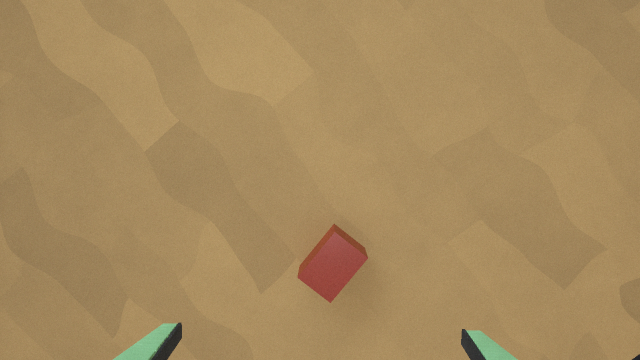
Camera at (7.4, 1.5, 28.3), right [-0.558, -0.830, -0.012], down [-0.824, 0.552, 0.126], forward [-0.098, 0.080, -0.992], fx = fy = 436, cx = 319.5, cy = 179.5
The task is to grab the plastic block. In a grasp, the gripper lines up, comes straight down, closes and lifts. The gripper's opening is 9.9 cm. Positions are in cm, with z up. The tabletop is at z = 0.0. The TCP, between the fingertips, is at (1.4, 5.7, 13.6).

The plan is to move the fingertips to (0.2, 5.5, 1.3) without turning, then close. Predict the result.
It's held firmly, and lifts cleanly.

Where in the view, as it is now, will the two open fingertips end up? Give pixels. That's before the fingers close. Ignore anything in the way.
(259, 253) and (414, 256)

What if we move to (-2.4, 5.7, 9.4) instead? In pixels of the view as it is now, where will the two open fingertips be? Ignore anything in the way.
(260, 352) and (476, 357)
